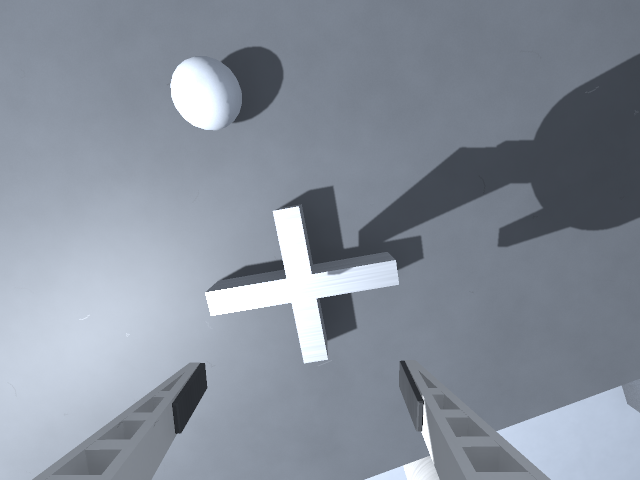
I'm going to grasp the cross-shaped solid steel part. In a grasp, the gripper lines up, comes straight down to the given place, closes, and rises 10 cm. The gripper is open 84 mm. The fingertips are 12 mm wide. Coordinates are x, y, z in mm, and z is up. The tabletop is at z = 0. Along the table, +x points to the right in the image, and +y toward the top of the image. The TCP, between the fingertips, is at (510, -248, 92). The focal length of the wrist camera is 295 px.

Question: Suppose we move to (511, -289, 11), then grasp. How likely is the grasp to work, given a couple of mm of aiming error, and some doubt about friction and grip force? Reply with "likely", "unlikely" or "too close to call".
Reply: too close to call
